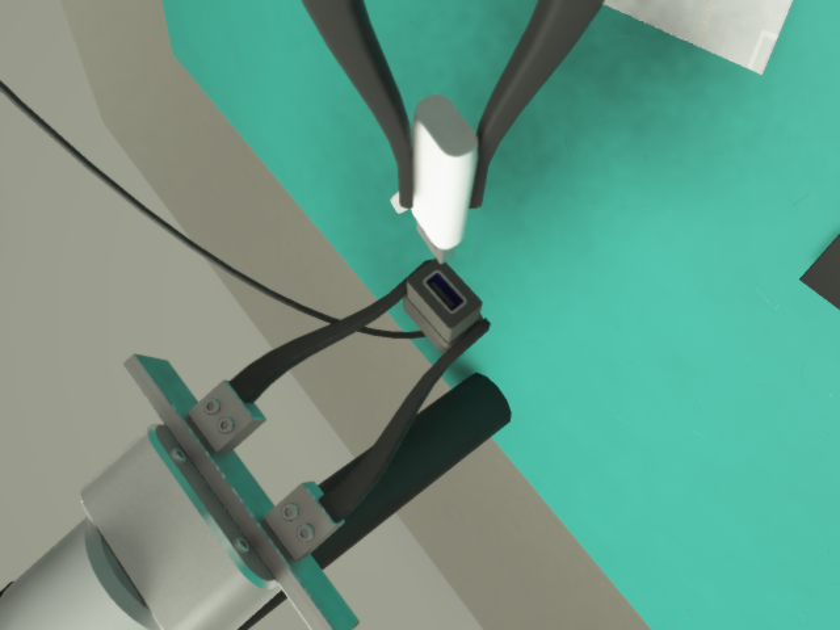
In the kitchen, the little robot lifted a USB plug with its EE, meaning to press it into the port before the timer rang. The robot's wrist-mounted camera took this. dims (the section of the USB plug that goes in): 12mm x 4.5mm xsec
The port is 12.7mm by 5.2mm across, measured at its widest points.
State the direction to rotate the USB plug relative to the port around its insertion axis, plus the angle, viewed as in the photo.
counterclockwise, 8°
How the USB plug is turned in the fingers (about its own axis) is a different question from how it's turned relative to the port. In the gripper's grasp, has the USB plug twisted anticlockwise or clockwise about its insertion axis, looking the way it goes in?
Anticlockwise
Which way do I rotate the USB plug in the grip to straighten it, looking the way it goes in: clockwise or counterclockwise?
clockwise
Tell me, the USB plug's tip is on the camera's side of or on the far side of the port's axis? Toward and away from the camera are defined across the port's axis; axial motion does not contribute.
Far side
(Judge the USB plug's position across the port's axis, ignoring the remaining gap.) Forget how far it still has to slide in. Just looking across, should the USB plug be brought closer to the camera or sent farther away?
closer
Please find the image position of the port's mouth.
(444, 291)
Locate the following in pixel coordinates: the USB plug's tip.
(435, 242)
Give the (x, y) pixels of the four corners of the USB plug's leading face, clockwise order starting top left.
(416, 229), (430, 221), (455, 256), (440, 264)
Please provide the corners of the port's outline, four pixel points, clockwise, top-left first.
(424, 281), (437, 271), (464, 301), (451, 311)
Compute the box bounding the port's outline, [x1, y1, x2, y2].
[424, 271, 464, 311]
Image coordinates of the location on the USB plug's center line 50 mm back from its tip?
(445, 129)
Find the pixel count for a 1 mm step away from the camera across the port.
3.1
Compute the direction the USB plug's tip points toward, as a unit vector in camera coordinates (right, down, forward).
[-0.03, 0.33, 0.94]
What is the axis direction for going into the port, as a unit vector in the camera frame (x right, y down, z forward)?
[-0.02, 0.35, 0.94]
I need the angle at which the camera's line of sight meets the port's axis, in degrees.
22 deg
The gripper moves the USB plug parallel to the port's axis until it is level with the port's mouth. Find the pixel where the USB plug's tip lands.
(432, 285)
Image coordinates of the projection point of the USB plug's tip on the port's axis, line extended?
(449, 249)
